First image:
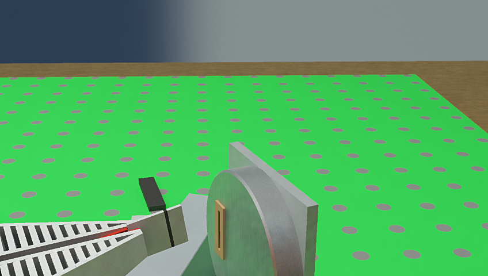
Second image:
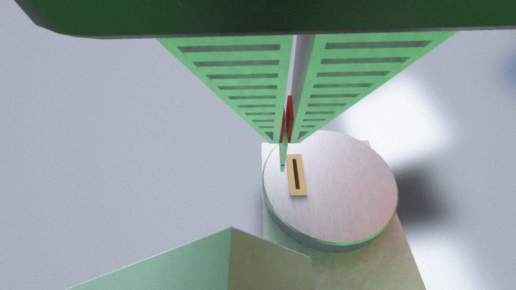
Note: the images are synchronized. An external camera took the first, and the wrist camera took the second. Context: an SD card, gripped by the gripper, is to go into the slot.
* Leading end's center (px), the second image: (281, 154)
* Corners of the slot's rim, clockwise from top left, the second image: (292, 159), (296, 158), (300, 189), (295, 189)
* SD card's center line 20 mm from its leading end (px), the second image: (283, 138)
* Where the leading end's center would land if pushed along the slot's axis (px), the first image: (211, 217)

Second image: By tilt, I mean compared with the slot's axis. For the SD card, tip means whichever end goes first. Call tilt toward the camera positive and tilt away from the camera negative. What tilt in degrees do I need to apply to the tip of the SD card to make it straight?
+8.9°

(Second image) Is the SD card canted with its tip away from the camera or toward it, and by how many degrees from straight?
Tip away from the camera, 8.9°
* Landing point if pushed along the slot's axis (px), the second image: (280, 169)
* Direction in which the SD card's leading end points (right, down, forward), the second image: [0.03, 0.51, 0.86]
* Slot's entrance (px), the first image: (218, 230)
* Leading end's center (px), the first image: (184, 222)
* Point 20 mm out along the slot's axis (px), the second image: (298, 155)
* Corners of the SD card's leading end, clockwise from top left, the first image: (180, 204), (181, 205), (188, 241), (187, 239)
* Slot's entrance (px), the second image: (296, 173)

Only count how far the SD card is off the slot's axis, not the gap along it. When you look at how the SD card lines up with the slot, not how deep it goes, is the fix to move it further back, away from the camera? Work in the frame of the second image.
No

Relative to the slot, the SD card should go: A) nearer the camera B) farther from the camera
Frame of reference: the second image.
A
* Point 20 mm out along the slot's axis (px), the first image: (185, 237)
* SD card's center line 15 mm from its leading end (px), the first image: (159, 231)

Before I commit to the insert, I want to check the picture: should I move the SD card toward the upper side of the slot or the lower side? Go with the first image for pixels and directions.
Move it toward the lower side in the picture.

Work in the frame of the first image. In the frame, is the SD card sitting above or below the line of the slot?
Above

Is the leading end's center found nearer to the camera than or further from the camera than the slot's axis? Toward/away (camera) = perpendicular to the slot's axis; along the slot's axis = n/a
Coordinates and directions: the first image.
Further

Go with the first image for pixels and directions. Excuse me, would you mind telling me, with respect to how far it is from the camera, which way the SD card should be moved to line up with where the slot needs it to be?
Nearer the camera
